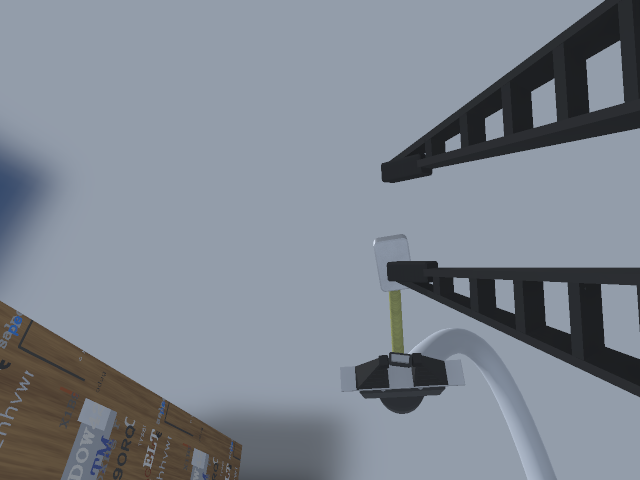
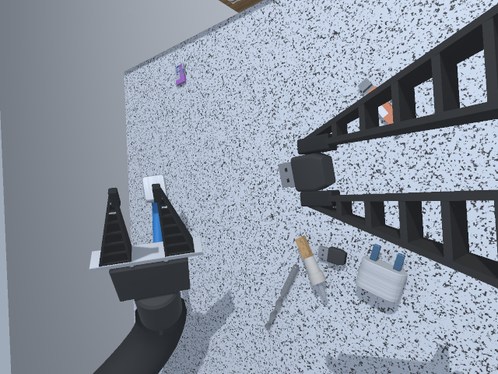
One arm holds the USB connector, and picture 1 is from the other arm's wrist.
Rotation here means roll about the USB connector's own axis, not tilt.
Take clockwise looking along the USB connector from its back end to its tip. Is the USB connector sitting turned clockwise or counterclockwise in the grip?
counterclockwise
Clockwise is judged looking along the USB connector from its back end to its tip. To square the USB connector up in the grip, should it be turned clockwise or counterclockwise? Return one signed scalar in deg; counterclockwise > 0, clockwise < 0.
-10.3
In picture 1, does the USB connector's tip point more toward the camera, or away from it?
toward
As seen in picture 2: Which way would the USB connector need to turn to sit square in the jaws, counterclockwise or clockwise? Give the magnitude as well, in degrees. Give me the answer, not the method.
clockwise, 10.3 deg
